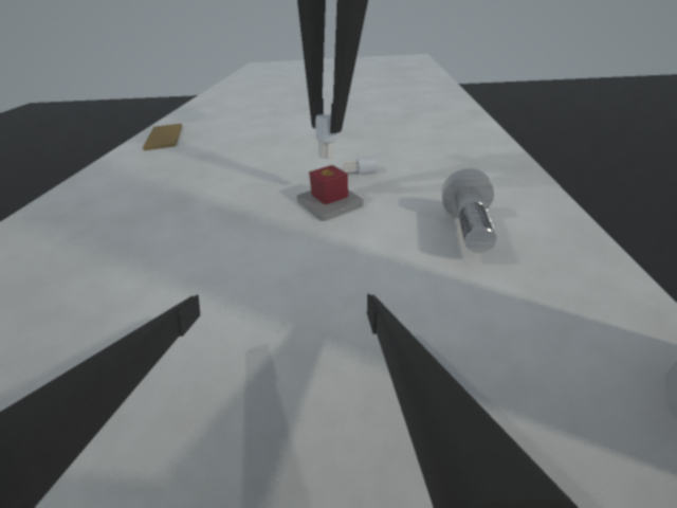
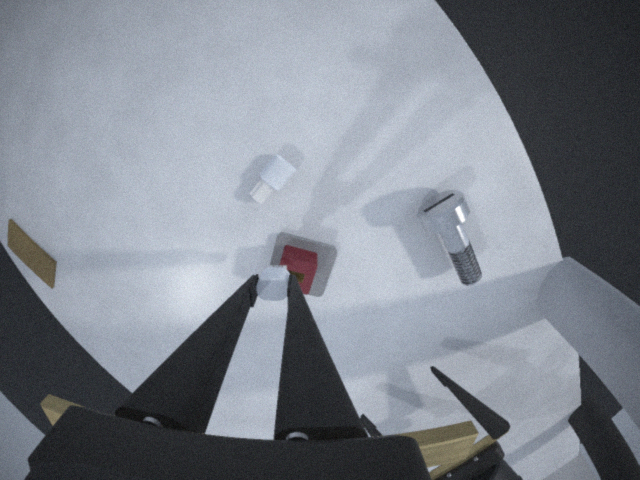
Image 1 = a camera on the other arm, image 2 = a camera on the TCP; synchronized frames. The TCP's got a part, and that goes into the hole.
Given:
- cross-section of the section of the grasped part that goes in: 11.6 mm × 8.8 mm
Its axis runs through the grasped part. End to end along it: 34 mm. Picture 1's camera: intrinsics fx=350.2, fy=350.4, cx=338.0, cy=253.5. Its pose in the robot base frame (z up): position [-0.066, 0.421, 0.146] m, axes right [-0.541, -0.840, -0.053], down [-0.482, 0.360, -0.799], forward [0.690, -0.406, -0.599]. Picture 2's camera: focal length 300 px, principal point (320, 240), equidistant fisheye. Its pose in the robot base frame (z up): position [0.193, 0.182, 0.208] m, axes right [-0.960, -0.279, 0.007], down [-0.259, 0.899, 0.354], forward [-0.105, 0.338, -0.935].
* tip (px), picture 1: (325, 156)
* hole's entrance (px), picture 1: (328, 172)
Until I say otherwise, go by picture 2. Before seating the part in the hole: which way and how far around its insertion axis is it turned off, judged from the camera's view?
counterclockwise 16°
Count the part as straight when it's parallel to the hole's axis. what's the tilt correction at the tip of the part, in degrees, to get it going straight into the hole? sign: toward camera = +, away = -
+7°
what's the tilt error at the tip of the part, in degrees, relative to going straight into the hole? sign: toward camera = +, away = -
-7°
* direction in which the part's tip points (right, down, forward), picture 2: [-0.04, -0.24, 0.97]
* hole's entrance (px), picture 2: (295, 276)
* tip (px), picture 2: (277, 270)
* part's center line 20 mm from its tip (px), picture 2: (274, 280)
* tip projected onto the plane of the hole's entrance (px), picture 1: (326, 166)
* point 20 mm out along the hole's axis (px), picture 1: (326, 150)
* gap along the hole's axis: 8.7 mm
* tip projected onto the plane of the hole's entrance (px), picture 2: (279, 264)
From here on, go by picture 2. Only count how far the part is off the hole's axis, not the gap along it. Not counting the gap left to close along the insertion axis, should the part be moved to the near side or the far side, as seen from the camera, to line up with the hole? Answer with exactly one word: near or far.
far
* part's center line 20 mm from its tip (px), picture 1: (326, 133)
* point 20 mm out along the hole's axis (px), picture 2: (293, 290)
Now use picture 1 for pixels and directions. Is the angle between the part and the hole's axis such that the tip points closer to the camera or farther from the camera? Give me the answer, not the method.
closer
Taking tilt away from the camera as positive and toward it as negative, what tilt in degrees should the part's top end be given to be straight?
-4°
